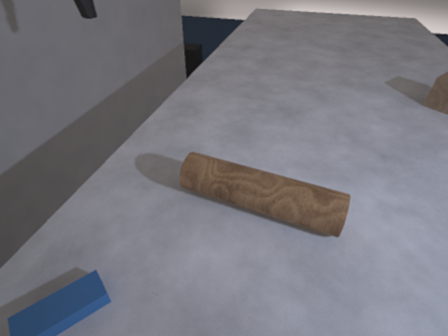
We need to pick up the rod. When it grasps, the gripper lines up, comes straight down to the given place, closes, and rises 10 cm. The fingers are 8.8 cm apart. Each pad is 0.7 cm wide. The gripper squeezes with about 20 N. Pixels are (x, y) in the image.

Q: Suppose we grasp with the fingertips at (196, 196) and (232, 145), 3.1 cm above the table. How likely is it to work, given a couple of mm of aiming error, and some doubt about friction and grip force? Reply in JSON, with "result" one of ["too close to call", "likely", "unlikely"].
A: {"result": "too close to call"}
